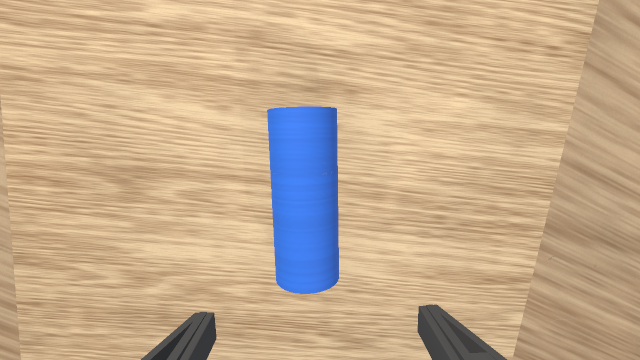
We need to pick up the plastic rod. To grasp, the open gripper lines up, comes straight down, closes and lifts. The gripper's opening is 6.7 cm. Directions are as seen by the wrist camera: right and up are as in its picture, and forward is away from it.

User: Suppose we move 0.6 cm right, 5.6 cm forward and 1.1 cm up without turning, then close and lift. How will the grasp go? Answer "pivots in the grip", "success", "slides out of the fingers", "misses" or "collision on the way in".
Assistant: success

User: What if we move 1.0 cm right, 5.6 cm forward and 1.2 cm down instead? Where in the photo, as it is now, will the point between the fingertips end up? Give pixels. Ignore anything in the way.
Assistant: [336, 292]

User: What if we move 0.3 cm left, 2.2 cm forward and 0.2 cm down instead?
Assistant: [310, 300]

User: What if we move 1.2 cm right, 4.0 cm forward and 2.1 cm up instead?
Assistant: [344, 235]
